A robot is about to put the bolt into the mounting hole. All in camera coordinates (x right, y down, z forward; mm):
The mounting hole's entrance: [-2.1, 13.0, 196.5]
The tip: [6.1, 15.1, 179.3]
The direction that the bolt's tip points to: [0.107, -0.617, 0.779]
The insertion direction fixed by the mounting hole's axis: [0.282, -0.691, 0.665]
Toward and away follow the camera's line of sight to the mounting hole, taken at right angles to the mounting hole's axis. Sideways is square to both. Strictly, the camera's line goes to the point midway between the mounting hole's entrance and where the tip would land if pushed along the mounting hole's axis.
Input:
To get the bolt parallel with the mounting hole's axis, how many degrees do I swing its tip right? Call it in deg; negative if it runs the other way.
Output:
8

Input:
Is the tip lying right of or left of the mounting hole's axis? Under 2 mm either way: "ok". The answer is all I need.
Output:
Right

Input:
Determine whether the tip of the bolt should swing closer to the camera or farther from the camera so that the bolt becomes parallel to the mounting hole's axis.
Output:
Closer

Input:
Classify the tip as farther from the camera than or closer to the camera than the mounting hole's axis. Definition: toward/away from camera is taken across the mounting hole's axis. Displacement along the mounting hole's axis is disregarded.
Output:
Closer
